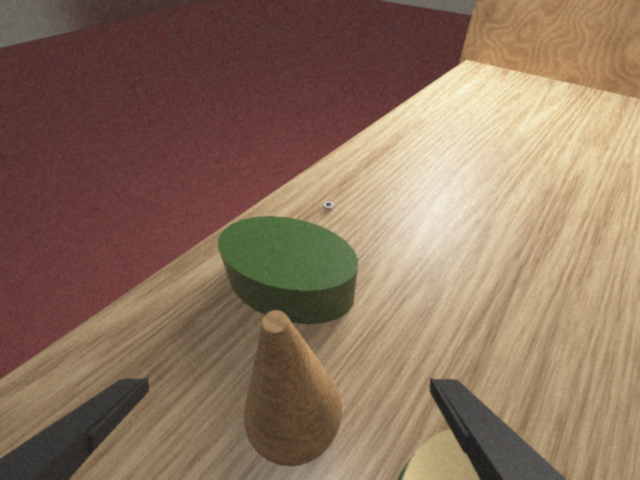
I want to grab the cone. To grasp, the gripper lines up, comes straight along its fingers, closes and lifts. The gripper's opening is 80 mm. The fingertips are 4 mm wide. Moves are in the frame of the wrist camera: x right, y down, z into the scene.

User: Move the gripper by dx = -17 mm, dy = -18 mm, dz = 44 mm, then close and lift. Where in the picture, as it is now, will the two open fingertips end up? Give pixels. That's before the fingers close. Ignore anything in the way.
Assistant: (162, 295) and (353, 295)

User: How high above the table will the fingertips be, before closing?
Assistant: 112 mm

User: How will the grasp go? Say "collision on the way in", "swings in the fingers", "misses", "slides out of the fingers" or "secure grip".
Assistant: misses

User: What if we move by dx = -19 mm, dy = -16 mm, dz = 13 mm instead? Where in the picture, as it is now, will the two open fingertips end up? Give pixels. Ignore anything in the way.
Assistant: (112, 318) and (358, 318)

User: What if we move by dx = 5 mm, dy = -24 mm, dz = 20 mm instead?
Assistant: (194, 290) and (426, 290)

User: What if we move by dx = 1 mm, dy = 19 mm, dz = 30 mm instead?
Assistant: (191, 400) and (405, 400)
